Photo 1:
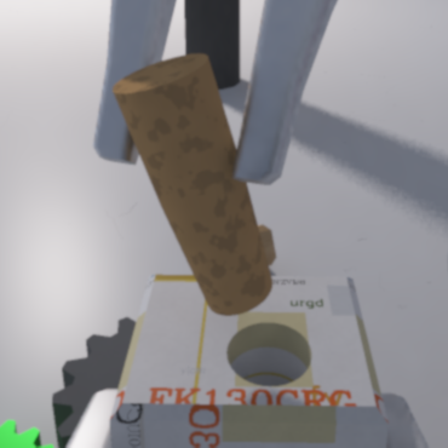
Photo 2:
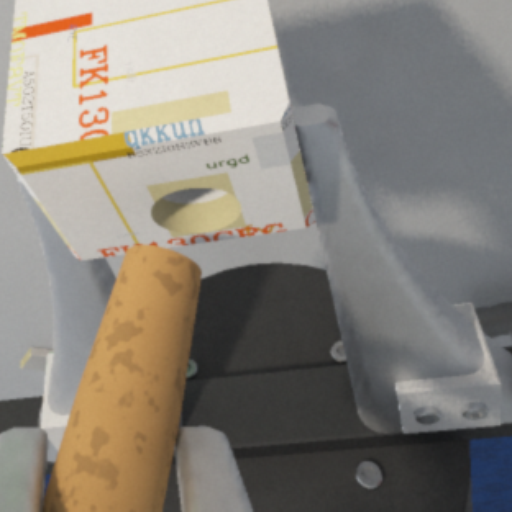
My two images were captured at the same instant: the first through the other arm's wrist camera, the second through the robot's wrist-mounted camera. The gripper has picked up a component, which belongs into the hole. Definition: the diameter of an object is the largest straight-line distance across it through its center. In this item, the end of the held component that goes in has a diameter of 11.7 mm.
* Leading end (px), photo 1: x=240, y=291
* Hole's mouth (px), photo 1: x=269, y=352
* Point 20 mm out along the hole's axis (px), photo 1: x=272, y=228
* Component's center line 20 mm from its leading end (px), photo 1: x=195, y=167
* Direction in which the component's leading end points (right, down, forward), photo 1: [0.29, 0.91, 0.30]
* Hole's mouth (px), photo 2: x=195, y=211
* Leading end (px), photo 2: x=163, y=263
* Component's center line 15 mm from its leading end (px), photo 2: x=132, y=387
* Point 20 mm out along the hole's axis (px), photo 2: x=211, y=367
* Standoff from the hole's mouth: 8.0 mm
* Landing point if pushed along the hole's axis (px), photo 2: x=159, y=206
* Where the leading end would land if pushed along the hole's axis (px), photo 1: x=239, y=337
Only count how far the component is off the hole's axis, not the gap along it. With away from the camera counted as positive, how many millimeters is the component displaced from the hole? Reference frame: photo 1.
2.8 mm
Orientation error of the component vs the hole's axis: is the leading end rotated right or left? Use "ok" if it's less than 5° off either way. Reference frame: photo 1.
Right
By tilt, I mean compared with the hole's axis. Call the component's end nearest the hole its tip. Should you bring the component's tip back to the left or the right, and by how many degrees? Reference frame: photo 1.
The left, 17.4°
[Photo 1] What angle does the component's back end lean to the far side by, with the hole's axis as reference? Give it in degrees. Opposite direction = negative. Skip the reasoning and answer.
0.3
